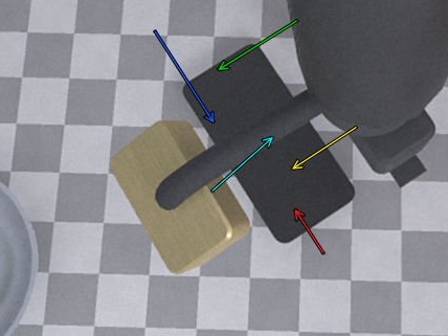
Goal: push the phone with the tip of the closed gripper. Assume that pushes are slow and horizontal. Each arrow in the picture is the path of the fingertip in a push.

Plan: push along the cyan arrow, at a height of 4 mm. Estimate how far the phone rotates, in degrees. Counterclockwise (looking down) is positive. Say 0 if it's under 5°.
0
